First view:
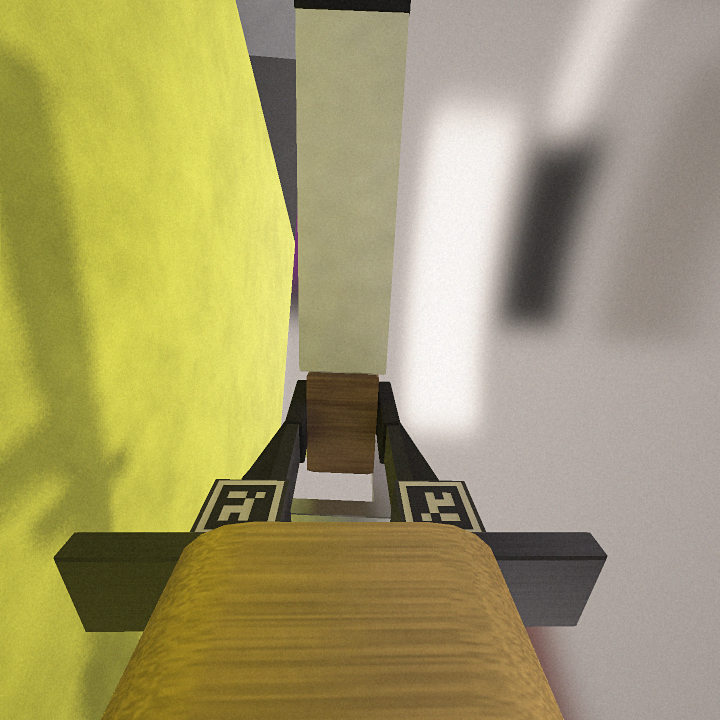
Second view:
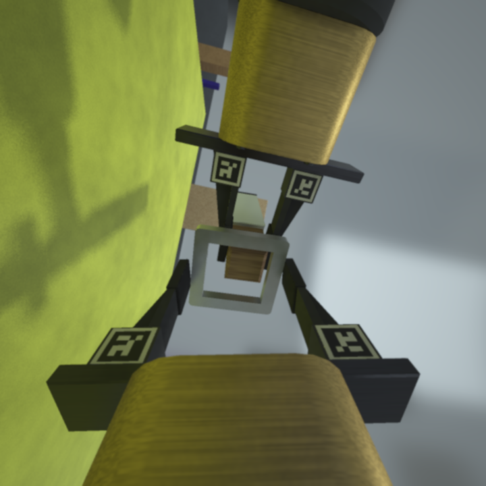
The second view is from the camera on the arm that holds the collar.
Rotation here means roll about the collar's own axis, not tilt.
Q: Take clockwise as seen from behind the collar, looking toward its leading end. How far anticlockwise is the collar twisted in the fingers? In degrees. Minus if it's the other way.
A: -9

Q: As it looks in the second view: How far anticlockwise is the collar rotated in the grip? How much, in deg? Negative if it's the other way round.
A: -9

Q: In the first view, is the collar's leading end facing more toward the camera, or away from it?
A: toward

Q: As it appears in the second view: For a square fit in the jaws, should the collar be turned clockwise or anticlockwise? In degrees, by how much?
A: anticlockwise, 9°

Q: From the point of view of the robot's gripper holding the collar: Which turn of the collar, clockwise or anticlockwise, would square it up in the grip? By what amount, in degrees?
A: anticlockwise, 9°
